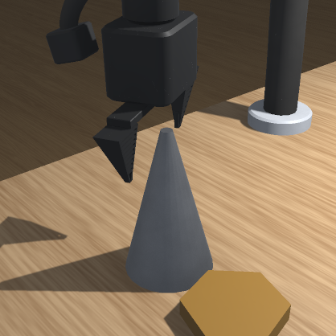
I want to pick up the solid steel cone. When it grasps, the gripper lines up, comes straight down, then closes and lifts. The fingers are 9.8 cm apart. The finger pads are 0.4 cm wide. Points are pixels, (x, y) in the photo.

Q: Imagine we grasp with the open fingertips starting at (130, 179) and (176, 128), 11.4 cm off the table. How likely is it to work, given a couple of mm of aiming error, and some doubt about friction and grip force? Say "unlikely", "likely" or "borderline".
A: unlikely
